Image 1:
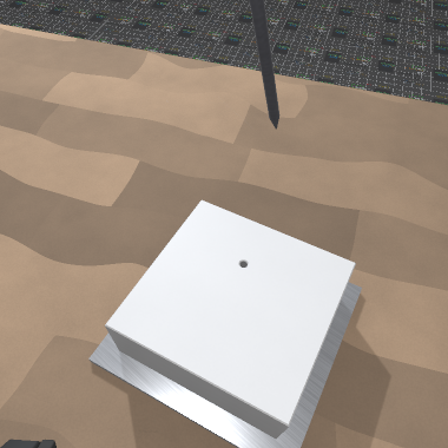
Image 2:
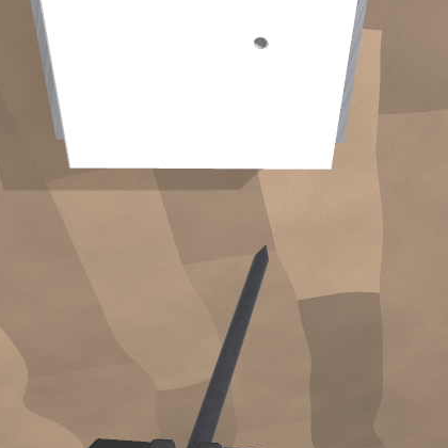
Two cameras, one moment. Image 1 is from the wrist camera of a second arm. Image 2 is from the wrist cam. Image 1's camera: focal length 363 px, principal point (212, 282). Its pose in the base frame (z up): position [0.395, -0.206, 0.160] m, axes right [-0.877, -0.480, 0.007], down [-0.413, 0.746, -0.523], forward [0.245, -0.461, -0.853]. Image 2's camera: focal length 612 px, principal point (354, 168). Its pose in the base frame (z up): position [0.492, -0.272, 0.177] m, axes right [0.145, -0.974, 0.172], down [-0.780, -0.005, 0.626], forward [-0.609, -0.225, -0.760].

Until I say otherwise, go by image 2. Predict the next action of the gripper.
Swing the gripped nail's rear end 13° right and 12° away from the camera, pivoting on its tip. Shift the gripped nail 3.0 mm right and 3.8 mm towards the camera. Then guide it straight in.
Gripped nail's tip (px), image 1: (276, 128)
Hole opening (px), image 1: (243, 263)
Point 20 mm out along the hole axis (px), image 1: (248, 231)
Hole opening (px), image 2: (260, 44)
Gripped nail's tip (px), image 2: (265, 246)
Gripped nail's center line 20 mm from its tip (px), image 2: (237, 328)
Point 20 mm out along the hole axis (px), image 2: (265, 87)
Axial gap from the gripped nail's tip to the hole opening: 63.5 mm
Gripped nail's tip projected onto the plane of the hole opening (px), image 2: (249, 59)
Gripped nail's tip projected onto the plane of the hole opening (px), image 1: (250, 272)

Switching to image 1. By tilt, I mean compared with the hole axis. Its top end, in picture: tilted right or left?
left

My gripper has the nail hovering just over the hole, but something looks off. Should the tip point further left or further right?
Further left.
